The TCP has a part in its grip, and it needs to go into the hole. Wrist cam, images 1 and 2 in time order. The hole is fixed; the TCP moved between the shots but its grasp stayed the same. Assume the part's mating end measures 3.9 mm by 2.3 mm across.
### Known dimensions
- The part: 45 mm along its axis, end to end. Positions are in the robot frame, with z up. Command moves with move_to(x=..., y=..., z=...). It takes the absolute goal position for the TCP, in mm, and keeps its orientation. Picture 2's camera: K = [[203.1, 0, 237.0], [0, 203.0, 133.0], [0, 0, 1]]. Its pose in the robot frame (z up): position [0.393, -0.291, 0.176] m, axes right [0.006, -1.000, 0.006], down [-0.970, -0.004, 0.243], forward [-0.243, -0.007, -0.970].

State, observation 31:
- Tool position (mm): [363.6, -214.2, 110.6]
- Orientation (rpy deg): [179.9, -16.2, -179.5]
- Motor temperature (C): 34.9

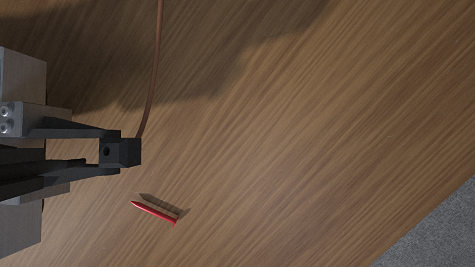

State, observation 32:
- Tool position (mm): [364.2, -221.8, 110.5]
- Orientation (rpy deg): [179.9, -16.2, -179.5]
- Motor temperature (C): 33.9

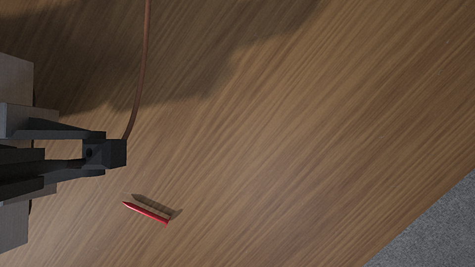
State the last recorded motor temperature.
33.9 C
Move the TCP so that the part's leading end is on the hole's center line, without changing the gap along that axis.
move_to(x=368.2, y=-224.0, z=109.3)
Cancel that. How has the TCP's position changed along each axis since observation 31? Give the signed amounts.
[0.6, -7.6, -0.1]
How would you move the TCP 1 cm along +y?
move_to(x=364.2, y=-211.8, z=110.5)
